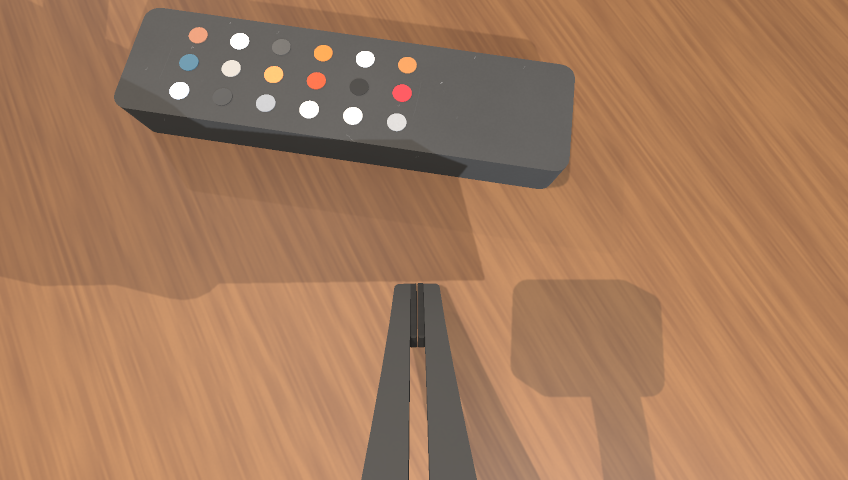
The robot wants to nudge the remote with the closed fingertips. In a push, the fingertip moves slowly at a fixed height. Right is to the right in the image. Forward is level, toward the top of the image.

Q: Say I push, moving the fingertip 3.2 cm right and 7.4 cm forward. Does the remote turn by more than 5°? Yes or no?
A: Yes

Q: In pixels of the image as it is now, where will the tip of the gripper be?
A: (498, 104)
